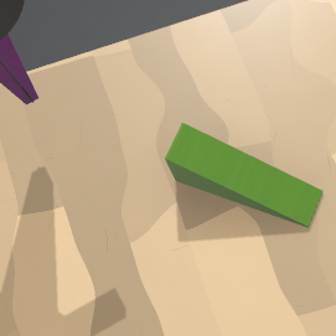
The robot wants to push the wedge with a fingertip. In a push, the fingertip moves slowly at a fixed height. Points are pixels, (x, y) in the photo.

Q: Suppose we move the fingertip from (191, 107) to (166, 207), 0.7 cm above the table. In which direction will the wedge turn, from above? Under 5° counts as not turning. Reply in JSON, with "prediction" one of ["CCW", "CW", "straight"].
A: {"prediction": "CCW"}
